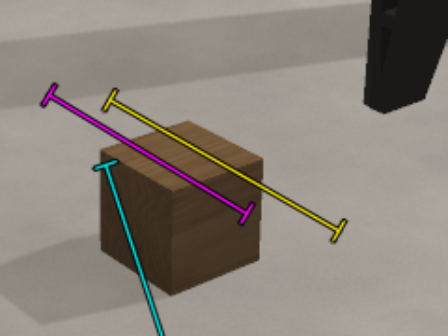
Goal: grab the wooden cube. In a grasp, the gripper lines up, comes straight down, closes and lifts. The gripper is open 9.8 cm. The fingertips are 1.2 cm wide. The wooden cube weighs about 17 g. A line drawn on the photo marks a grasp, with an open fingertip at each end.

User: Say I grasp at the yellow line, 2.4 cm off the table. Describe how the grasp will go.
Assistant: It's held firmly, and lifts cleanly.
